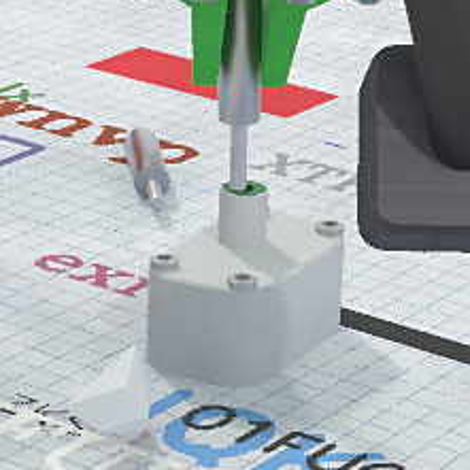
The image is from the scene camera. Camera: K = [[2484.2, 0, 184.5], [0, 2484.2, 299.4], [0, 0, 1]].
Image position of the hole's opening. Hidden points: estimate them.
(244, 188)
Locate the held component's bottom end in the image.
(238, 189)
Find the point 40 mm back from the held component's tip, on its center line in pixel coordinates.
(240, 29)
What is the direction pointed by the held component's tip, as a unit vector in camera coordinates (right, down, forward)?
[-0.01, 0.92, 0.40]
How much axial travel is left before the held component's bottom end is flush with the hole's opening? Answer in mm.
0.2 mm
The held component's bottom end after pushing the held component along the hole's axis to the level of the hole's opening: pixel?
(237, 190)
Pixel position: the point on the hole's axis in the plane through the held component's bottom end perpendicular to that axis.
(244, 187)
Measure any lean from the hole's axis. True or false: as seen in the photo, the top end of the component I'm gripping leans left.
True
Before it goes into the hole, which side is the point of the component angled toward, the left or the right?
It's angled toward the right.
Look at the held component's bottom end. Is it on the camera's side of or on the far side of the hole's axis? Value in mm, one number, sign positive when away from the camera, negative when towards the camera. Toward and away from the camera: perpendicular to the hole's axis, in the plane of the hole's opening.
-2.1
